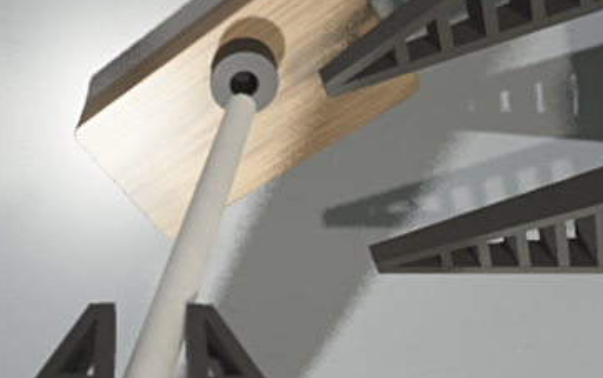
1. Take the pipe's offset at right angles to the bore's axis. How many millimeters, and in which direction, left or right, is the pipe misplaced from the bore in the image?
1.0 mm, left
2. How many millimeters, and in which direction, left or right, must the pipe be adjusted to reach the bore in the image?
1.0 mm, right
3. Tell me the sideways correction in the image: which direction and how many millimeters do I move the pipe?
Right, 1.0 mm
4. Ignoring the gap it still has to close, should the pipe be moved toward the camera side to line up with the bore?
No
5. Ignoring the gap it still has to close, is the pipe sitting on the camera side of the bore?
Yes
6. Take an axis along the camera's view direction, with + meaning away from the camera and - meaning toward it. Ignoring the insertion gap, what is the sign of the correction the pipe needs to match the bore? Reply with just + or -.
+
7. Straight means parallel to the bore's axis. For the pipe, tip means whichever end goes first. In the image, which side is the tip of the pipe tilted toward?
Right
